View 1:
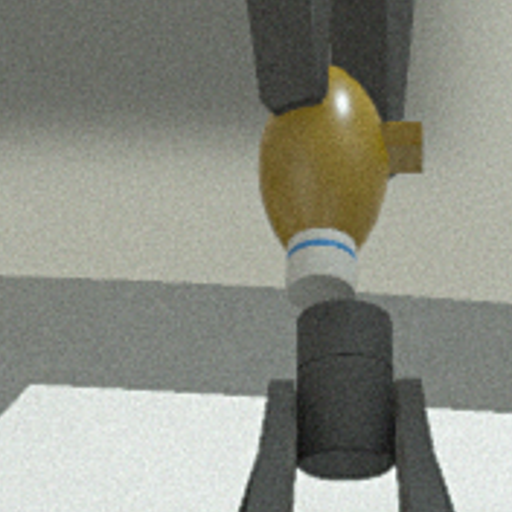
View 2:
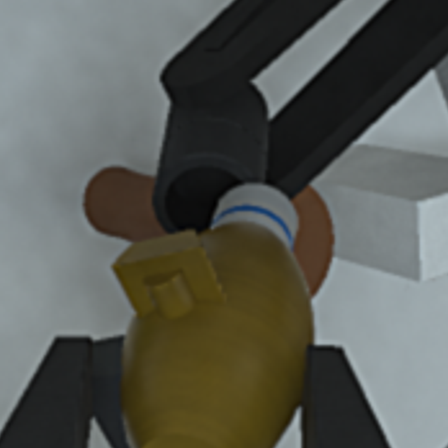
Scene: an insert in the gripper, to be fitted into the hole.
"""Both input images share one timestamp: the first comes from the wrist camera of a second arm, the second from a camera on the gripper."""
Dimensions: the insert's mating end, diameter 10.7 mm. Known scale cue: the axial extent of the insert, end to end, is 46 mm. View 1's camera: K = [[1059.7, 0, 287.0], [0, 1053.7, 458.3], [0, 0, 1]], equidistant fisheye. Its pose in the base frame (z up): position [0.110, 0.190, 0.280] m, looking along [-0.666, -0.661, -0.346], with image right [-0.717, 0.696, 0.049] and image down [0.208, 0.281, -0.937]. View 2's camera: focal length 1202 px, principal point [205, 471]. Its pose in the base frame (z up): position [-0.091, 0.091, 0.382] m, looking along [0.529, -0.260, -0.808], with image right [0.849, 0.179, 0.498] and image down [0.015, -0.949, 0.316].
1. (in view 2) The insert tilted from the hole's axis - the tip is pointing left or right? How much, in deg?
right, 7 degrees

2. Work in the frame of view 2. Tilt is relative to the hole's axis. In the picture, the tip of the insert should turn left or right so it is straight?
left

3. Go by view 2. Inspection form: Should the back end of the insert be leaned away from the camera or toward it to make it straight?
The back end should be leaned 3° toward the camera.

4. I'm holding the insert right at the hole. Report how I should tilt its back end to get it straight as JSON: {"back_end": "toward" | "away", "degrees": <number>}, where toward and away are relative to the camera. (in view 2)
{"back_end": "toward", "degrees": 3}

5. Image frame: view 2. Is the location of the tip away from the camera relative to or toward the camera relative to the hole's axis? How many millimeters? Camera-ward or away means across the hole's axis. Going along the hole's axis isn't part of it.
0 mm

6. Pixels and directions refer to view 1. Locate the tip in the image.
[320, 294]

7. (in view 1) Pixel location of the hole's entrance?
[344, 320]

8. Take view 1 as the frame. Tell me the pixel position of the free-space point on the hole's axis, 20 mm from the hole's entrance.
[342, 211]

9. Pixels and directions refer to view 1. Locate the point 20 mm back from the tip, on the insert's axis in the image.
[322, 195]

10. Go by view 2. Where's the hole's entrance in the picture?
[207, 204]

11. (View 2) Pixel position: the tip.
[257, 217]

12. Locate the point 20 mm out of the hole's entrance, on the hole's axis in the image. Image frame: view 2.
[195, 294]

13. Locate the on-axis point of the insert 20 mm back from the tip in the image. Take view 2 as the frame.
[230, 313]

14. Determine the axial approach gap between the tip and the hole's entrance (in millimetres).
1 mm

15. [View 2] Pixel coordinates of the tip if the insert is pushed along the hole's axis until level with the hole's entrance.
[257, 212]

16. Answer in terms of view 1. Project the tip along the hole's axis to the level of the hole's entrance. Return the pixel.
[320, 303]
